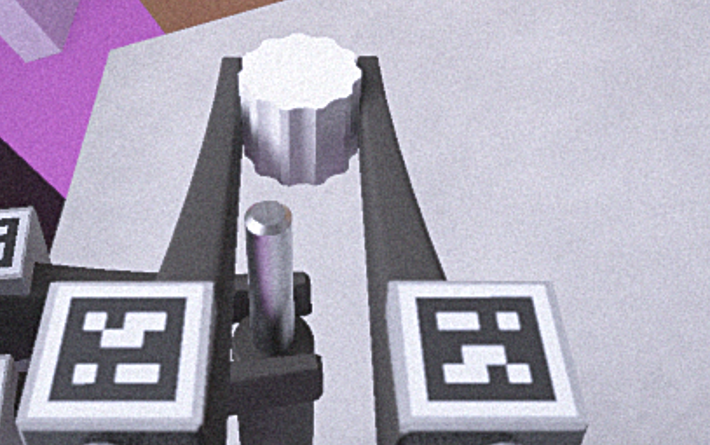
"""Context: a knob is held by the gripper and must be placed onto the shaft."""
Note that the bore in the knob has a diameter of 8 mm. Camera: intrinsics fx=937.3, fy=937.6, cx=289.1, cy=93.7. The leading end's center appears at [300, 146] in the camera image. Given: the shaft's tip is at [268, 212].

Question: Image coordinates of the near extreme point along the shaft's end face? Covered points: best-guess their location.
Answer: [268, 225]

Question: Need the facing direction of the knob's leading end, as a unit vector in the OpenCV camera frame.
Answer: [0.01, 0.77, 0.64]

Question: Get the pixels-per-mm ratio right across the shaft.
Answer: 6.3

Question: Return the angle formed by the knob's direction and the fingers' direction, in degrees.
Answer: 90 degrees

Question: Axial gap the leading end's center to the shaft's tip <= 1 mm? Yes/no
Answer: No

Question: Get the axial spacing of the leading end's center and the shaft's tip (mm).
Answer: 11 mm

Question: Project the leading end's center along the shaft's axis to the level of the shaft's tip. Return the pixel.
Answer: [300, 197]

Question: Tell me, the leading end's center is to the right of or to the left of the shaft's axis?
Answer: Right

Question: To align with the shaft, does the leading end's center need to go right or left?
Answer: Left

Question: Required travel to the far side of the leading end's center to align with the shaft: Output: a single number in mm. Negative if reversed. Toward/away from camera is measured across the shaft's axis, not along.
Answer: -3

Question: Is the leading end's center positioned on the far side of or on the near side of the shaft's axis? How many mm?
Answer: Far side, 3 mm

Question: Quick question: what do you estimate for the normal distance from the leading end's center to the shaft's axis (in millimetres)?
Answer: 6 mm
